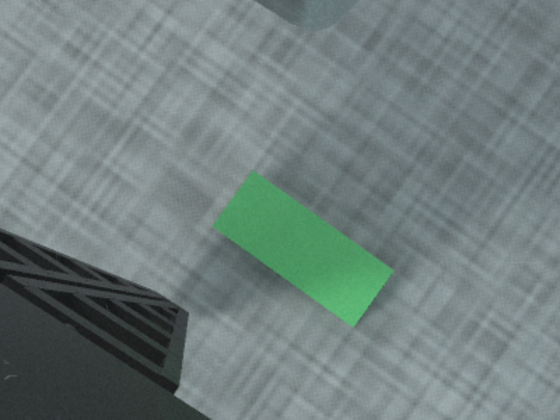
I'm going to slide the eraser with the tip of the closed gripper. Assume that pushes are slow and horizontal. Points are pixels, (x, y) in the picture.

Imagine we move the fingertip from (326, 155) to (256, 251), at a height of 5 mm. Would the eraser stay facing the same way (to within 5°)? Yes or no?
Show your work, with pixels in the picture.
In the picture, it goes mostly down.
The center of mass is at (305, 249).
The push's line passes left of the center of mass.
Pushing down, left of the center of mass, turns it counterclockwise.
Answer: No
